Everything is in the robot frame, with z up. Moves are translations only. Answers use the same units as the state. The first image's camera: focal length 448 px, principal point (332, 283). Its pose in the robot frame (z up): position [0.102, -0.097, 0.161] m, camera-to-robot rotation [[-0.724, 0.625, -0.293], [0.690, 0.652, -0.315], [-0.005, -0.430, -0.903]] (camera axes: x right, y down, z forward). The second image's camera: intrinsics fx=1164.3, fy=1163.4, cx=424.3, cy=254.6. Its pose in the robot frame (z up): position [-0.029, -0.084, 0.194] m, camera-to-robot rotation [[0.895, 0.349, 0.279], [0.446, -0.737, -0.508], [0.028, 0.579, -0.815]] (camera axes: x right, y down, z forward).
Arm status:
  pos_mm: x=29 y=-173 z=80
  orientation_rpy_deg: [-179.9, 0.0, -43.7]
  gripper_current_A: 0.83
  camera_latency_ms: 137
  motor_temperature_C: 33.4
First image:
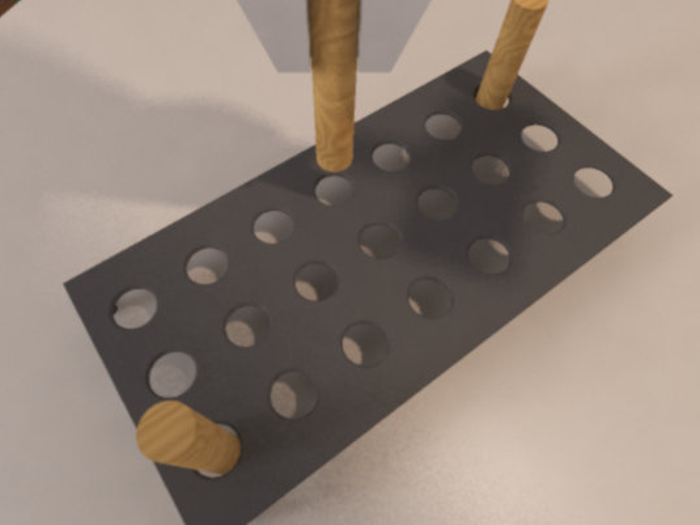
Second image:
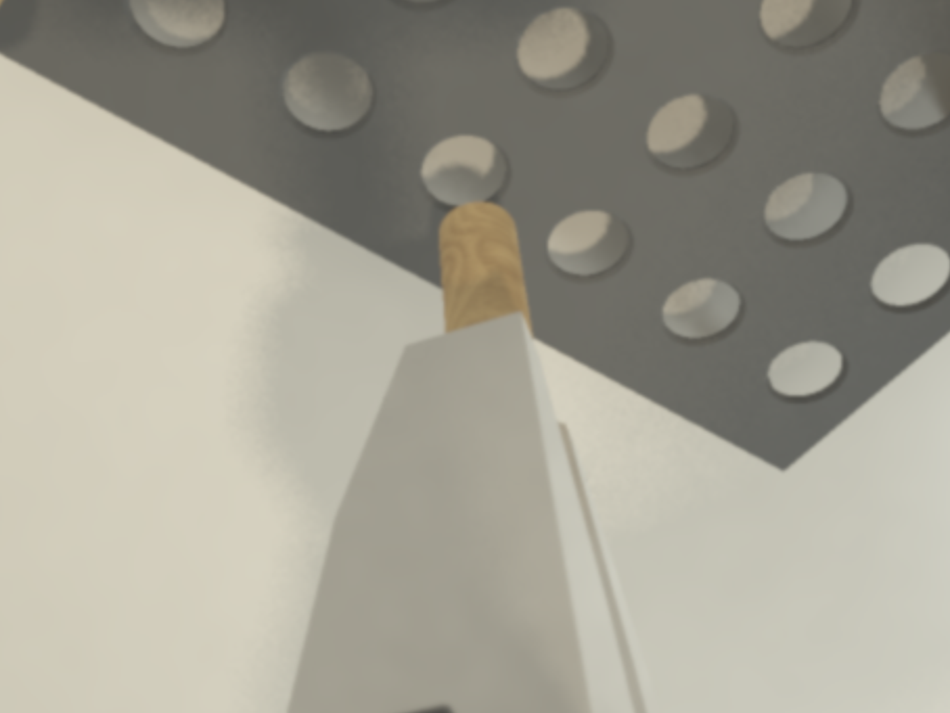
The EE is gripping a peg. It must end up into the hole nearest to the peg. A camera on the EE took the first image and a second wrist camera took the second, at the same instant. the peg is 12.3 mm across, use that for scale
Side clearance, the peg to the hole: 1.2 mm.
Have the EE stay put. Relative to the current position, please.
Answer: x=0 y=0 z=0

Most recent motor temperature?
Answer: 33.4 C

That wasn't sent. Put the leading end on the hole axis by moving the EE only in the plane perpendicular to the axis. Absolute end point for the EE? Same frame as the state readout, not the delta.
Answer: x=28 y=-174 z=80
